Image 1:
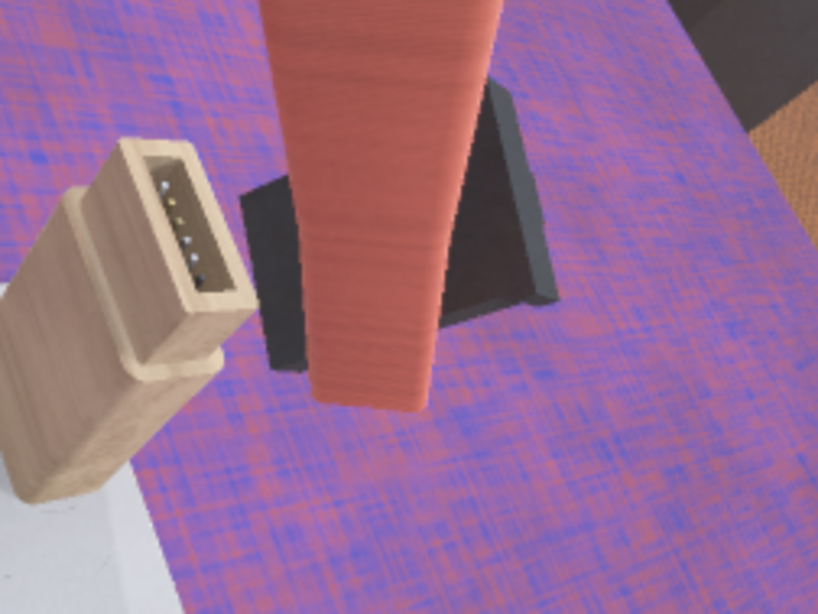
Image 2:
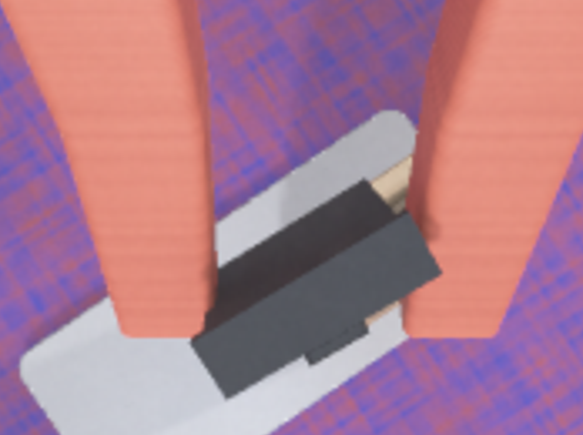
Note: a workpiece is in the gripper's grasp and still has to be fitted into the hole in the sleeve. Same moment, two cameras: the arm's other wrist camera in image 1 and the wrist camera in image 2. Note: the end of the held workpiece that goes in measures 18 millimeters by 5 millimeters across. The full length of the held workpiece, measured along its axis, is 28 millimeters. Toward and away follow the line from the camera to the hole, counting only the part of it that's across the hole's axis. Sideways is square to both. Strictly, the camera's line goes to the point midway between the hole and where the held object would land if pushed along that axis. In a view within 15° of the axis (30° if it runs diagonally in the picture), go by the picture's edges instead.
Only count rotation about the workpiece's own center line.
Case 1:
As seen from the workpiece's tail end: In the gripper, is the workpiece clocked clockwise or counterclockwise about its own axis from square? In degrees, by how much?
32° counterclockwise

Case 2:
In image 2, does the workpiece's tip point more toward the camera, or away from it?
Away

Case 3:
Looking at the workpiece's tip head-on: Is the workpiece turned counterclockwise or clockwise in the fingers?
Clockwise

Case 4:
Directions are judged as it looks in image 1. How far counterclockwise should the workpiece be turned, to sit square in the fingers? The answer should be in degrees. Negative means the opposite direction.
-32

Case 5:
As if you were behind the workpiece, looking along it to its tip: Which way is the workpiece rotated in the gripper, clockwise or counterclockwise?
Counterclockwise
